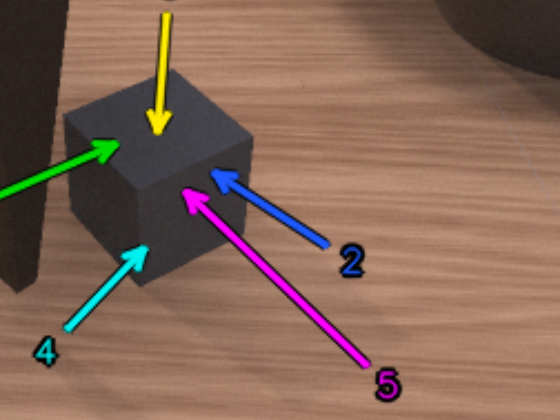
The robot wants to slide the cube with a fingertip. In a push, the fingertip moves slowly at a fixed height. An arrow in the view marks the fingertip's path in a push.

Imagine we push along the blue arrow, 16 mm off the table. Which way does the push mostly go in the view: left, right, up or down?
left

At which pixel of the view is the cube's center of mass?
(156, 176)

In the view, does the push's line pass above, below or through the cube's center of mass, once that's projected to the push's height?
Above it

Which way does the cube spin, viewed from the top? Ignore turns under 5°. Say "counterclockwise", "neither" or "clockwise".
counterclockwise
